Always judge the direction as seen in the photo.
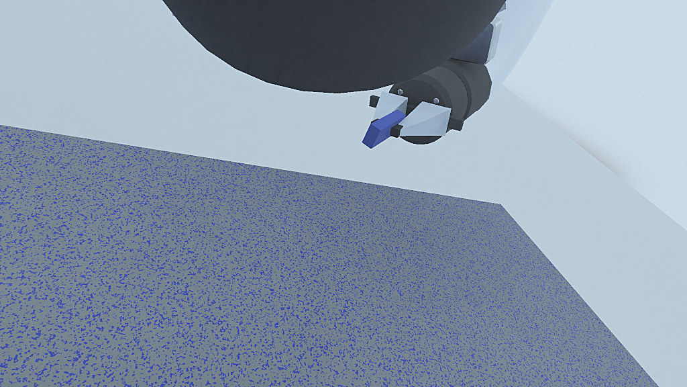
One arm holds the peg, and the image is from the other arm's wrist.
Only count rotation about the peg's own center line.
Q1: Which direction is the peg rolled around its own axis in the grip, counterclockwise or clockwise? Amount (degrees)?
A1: clockwise, 18.5°

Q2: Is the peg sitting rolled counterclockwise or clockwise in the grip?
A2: clockwise
